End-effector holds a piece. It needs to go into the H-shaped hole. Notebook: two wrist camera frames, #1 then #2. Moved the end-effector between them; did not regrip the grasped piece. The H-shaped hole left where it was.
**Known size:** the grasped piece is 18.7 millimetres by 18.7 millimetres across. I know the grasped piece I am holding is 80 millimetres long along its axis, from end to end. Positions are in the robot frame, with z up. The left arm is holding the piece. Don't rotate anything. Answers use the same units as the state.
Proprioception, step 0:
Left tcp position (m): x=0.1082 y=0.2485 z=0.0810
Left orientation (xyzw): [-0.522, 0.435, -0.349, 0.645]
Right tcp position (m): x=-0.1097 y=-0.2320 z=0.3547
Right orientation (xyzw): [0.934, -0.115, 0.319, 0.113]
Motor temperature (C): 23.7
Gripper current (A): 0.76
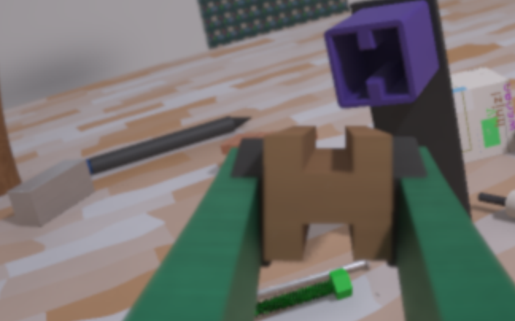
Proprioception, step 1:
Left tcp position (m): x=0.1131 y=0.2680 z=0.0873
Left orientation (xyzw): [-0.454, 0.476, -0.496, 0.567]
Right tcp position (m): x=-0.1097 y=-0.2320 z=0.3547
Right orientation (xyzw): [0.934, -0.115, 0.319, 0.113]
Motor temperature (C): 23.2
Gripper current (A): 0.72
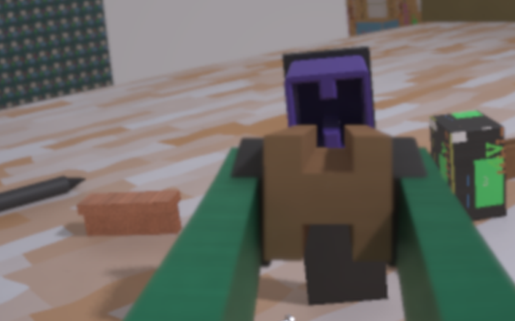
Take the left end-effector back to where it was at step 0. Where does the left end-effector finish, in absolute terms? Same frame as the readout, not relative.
x=0.1082 y=0.2485 z=0.0810
